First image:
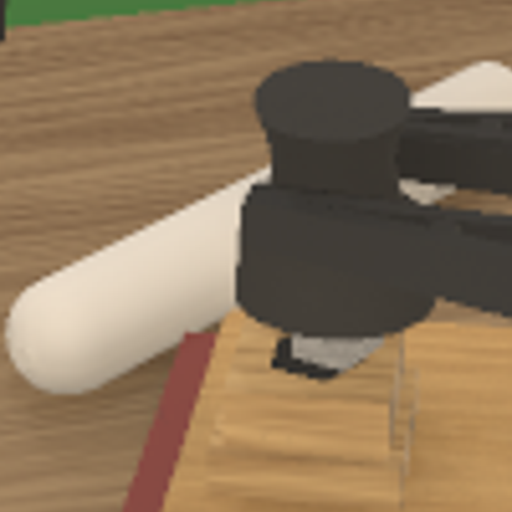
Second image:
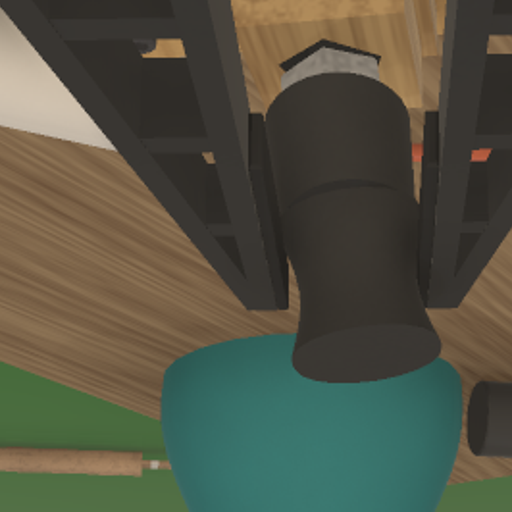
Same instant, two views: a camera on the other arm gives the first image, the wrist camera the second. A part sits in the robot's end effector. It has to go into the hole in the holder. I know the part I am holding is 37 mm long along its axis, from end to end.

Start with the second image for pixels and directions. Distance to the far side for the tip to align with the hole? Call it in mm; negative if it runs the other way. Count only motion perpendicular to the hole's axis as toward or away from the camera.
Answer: 2

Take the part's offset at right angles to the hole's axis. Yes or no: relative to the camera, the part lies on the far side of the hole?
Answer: No

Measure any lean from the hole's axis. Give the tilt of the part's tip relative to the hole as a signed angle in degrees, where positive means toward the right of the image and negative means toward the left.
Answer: -7°

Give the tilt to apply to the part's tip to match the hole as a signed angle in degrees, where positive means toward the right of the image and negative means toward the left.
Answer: +7°
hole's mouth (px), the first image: (316, 354)
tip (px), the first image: (334, 342)
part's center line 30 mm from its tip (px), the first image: (332, 148)
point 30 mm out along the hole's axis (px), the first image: (318, 148)
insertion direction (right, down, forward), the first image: [-0.01, 0.83, 0.56]
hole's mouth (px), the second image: (332, 69)
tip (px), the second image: (330, 74)
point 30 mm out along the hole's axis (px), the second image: (332, 294)
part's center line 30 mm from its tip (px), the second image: (359, 300)
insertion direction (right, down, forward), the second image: [-0.01, -0.98, 0.20]
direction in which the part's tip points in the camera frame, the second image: [-0.12, -0.97, 0.21]
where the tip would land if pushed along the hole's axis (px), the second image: (330, 59)
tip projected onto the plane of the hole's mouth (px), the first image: (334, 356)

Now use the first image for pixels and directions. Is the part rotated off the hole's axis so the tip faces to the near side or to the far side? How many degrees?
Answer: far side, 7 degrees

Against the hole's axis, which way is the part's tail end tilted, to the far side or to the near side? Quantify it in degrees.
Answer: near side, 7 degrees

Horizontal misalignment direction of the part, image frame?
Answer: right
